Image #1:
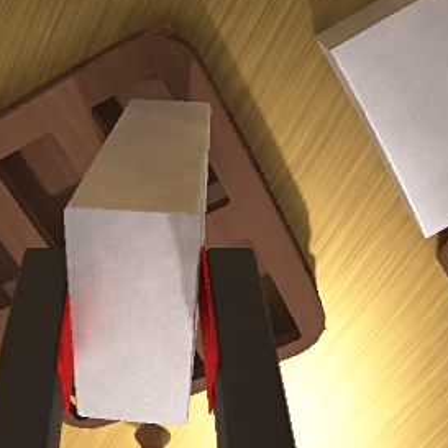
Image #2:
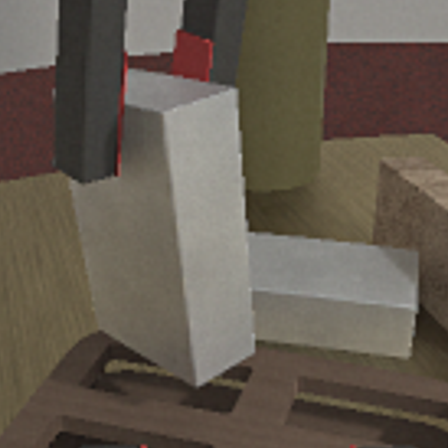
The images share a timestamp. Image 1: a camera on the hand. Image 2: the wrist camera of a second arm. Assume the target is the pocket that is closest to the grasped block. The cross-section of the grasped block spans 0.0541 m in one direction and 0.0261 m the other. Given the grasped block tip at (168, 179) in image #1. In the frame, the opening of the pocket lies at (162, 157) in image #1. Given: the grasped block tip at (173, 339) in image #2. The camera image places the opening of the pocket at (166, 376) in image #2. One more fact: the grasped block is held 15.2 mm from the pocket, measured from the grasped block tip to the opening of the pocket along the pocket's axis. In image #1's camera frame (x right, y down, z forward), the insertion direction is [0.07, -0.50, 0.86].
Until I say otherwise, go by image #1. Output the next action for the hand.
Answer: Swing the grasped block's rear end 3.4° right and 2.4° farther from the camera, pivoting on its leading end. Turn it 30.0° counterclockwise, as seen from its rear end. Shift the grasped block 2.8 mm left and 1.7 mm closer to the camera. Then push it straight in.
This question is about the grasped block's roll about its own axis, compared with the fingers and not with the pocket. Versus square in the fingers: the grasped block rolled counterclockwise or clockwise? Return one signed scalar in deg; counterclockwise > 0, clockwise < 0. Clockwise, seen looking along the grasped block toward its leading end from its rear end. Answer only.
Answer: -0.5
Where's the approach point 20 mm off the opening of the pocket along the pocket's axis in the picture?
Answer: (159, 179)
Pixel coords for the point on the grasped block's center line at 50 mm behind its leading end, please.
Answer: (151, 247)
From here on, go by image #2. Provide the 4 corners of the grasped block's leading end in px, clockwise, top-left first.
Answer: (96, 328), (154, 297), (257, 351), (196, 388)
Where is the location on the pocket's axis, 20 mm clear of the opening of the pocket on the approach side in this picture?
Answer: (162, 327)
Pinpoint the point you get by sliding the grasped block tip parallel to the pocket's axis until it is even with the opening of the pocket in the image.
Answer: (175, 375)
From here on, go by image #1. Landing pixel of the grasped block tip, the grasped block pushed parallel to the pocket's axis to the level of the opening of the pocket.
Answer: (169, 162)
